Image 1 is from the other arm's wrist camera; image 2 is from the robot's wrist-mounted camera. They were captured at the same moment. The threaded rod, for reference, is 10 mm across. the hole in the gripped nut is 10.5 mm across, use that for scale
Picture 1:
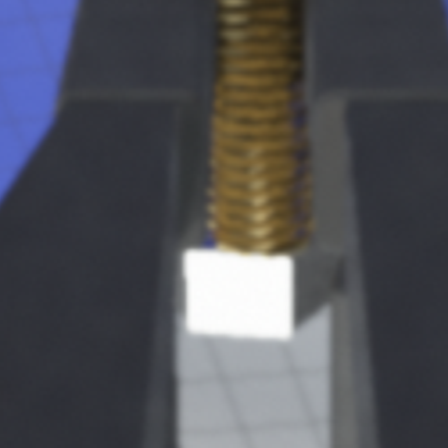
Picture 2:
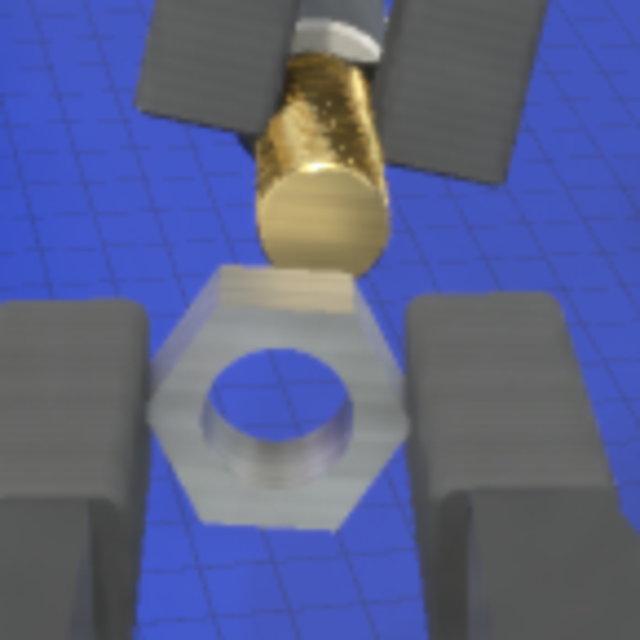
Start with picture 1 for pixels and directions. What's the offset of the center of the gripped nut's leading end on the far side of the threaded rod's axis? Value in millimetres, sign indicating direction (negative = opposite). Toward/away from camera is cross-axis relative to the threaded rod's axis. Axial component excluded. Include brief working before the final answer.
Picture 1: leading end at (250, 207), threaded rod at (263, 233)
Picture 2: leading end at (277, 372), threaded rod at (323, 228)
Let g be the gap along the axis, d the offset away from picture 1's camera, and s the offset to the right in picture 1
s ≈ -1.1 mm
In picture 1 it looks -2.5 mm out along the axis: 0.85 g - 0.53 d = -2.5
In picture 2 it looks 10.1 mm out along the axis: 0.32 g + 0.91 d + 0.27 s = 10.1
Solving: g = 3.4 mm, d = 10.2 mm
Final answer: 10.2
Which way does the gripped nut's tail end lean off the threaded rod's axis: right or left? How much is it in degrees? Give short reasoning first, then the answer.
Leading end at (250, 207)
10 mm back along its center line: (251, 297)
If it were straight, that would be at (251, 297)
The difference has a component of 0.0 px left
At about 10.36 px/mm, that's 0.0 / 10.36 = 0.0 mm
Its tail end leans asin(0.0 / 10) = 0° that way
Final answer: 0 deg
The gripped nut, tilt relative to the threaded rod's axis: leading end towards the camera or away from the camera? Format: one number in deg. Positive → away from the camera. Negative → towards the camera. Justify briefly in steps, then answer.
Leading end at (250, 207)
10 mm back along its center line: (251, 297)
If it were straight, that would be at (251, 297)
The difference has a component of 0.0 px towards the camera
At about 5.87 px/mm, that's 0.0 / 5.87 = 0.0 mm
Its tail end leans asin(0.0 / 10) = 0° that way
Final answer: 0
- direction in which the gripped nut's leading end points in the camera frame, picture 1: [-0.01, -0.94, -0.34]
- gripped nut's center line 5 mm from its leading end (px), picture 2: (277, 399)
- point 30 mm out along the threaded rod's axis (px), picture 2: (334, 387)
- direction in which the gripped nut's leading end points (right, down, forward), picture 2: [-0.03, -0.26, 0.96]
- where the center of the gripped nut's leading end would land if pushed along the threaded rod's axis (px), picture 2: (277, 354)
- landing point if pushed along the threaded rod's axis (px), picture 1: (250, 175)
